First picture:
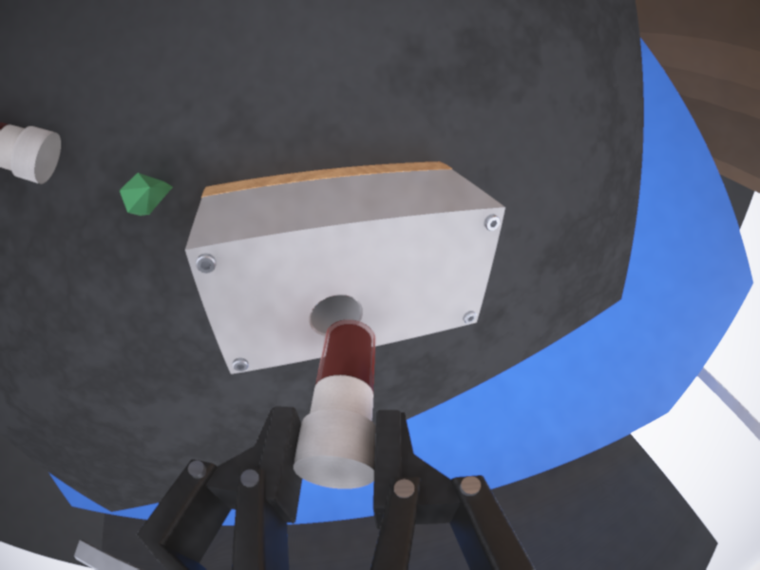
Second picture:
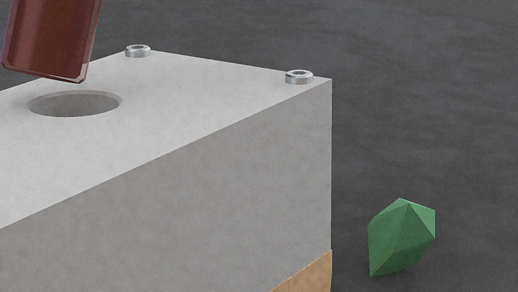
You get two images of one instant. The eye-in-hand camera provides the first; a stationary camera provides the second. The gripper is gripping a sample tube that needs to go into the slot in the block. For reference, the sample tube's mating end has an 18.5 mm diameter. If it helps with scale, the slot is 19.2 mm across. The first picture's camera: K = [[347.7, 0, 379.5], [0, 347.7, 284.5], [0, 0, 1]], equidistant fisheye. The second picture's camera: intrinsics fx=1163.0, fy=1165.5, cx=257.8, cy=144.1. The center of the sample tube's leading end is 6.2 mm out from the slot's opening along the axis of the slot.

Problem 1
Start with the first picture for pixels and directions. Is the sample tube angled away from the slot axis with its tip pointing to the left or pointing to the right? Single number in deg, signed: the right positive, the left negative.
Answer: 19

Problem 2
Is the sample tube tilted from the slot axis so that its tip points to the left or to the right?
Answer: Right

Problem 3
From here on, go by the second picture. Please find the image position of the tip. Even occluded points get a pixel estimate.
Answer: (42, 75)

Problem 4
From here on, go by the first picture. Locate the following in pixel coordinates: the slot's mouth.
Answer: (336, 316)

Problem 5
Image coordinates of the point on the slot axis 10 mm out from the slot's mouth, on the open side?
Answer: (342, 335)

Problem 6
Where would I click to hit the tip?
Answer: (350, 336)

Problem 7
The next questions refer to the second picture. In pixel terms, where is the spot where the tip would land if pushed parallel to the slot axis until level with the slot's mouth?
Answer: (44, 103)

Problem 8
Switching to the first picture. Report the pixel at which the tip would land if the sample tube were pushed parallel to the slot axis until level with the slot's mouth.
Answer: (346, 325)

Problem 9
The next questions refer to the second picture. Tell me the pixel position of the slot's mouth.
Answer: (74, 103)

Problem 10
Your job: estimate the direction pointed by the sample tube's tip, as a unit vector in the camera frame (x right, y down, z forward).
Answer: [-0.21, 0.98, 0.06]

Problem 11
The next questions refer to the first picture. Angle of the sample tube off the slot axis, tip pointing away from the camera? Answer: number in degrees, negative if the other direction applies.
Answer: 7

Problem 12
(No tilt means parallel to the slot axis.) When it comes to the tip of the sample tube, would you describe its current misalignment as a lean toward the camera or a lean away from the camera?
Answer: Away

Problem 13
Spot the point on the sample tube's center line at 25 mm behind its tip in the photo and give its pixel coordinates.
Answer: (344, 390)

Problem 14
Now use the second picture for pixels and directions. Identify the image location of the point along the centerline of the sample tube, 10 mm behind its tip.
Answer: (51, 29)

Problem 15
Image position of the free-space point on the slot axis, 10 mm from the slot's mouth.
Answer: (71, 57)

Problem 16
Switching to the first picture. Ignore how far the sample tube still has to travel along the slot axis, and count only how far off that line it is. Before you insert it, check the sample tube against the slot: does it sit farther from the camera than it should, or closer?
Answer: Farther

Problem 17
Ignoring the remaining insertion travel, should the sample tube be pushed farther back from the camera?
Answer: No.
